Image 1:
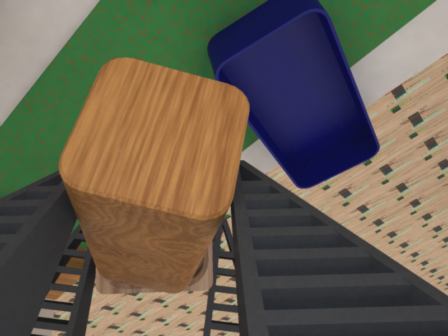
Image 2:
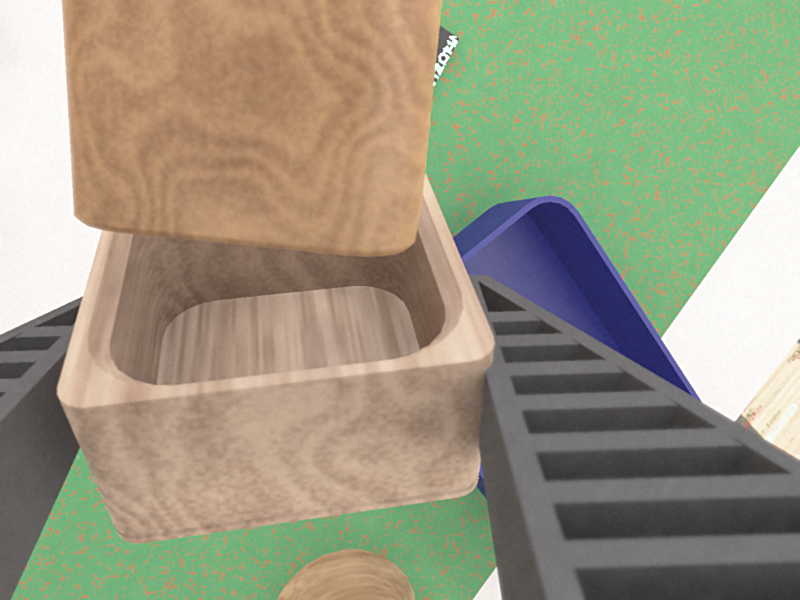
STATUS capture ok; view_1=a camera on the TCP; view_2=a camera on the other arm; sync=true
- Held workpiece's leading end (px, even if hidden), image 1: [152, 241]
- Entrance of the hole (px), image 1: [154, 233]
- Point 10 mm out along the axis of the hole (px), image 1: [151, 233]
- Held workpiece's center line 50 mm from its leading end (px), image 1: [157, 189]
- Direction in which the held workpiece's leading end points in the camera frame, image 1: [-0.18, 0.46, 0.87]
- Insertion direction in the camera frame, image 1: [-0.05, 0.14, 0.99]
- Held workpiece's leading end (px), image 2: [271, 210]
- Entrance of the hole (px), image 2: [276, 255]
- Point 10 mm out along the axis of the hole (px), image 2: [268, 190]
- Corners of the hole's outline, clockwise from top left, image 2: [136, 191], [400, 169], [462, 339], [93, 382]
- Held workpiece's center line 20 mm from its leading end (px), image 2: [276, 40]
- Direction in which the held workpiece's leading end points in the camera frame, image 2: [-0.08, 0.95, 0.31]
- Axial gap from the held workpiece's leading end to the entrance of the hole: 8.8 mm
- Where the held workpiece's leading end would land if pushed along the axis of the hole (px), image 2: [278, 268]
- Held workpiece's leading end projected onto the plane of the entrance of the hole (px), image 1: [154, 240]

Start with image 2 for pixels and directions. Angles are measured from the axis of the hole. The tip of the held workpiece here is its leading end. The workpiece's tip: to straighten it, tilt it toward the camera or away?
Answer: Away, by 19°.

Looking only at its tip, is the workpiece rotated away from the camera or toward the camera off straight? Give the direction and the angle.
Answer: Toward the camera, 19°

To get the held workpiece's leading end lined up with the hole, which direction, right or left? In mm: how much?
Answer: 0.0 mm

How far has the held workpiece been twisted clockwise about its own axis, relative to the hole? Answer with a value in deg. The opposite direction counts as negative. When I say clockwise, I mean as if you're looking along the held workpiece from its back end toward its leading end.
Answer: 15

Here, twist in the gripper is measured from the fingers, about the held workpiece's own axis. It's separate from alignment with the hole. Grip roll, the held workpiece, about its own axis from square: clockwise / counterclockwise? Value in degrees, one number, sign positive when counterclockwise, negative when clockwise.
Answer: -12

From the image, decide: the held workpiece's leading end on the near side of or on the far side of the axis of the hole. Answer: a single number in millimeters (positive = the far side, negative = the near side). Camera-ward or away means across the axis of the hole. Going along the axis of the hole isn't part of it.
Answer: -3.0

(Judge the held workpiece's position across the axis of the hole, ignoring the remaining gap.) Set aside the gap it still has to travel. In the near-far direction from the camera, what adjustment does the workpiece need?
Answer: Move it farther from the camera.

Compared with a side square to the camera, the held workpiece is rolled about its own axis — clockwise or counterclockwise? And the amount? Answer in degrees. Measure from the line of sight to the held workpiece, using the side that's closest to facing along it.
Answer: Clockwise, 13°

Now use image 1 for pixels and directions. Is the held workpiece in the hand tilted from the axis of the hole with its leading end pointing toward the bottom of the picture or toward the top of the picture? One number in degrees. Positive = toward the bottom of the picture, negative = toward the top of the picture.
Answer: 20

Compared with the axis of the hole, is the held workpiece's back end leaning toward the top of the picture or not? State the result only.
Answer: Yes

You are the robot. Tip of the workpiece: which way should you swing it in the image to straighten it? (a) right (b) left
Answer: a

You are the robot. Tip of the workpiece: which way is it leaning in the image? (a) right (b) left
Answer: b

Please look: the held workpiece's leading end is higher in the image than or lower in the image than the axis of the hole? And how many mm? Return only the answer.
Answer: Lower, 2.9 mm
